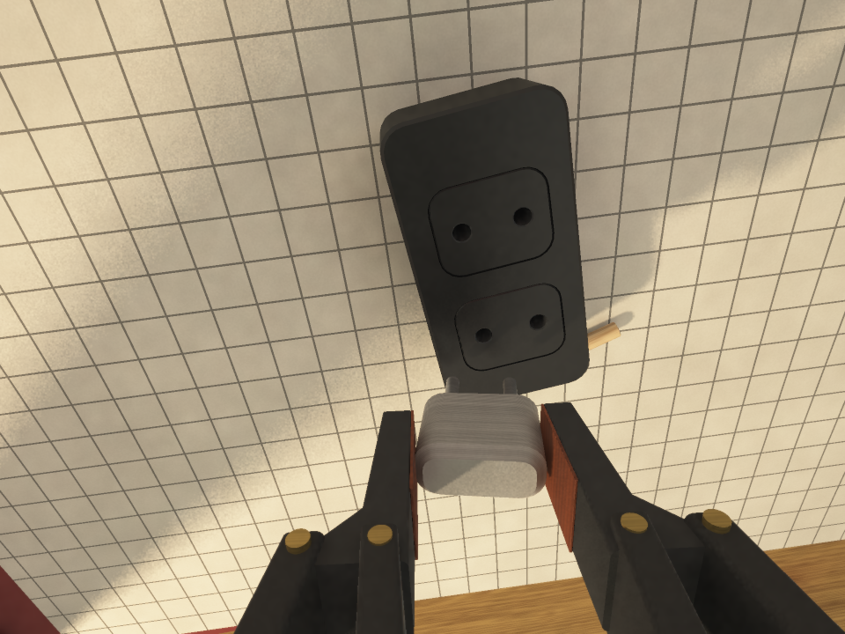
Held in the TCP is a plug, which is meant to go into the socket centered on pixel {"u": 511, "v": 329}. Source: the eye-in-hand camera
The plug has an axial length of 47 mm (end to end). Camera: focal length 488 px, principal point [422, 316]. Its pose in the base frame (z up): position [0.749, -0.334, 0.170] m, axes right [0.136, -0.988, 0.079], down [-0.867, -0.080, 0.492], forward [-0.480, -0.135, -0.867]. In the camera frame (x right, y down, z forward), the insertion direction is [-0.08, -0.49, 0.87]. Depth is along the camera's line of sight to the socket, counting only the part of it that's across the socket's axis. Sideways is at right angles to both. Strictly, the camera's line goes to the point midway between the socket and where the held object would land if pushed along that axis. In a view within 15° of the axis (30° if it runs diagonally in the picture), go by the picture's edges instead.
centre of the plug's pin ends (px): [481, 381]
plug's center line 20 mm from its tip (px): [480, 416]
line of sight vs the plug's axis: 31.4°
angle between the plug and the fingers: 8.1°

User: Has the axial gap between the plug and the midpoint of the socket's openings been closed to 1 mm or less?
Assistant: no
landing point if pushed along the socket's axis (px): [476, 365]

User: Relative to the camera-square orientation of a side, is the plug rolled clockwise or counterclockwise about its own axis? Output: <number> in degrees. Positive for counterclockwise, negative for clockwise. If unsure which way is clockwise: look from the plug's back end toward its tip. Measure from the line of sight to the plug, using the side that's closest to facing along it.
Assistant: 1.4

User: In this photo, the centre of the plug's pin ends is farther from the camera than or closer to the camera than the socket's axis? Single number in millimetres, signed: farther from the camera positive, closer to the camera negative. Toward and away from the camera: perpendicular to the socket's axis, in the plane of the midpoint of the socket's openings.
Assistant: 9.6

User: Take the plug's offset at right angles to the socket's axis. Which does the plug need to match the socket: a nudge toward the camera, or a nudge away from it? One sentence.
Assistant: It needs a nudge toward the camera.

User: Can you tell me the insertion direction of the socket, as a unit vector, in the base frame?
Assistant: [0.00, 0.00, -1.00]

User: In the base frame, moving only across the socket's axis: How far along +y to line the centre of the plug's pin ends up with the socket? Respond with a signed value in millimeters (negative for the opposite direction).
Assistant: -9.1

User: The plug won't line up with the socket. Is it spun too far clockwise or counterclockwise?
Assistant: It's spun 10.6° too far clockwise.

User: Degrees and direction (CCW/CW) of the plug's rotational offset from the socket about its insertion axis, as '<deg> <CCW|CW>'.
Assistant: 10.6 CW

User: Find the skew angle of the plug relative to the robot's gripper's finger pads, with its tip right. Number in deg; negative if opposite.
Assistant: 7.7

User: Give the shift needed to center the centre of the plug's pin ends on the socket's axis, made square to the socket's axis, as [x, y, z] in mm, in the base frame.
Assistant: [16.0, -9.1, 0.0]

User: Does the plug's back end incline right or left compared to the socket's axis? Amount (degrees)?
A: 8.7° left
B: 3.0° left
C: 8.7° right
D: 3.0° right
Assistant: A

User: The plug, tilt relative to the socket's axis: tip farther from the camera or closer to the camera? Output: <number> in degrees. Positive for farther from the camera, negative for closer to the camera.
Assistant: 9.3

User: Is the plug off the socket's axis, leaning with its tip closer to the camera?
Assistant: no
